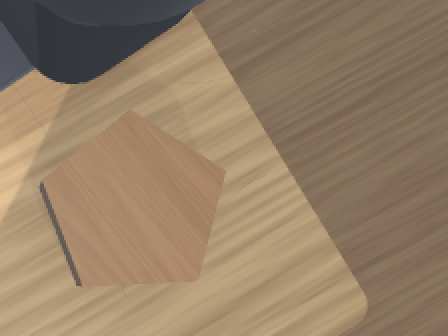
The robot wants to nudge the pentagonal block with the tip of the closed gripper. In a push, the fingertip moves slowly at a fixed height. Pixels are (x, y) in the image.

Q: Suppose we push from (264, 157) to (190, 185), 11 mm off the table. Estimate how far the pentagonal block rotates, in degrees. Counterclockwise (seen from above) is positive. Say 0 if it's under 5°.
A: 0
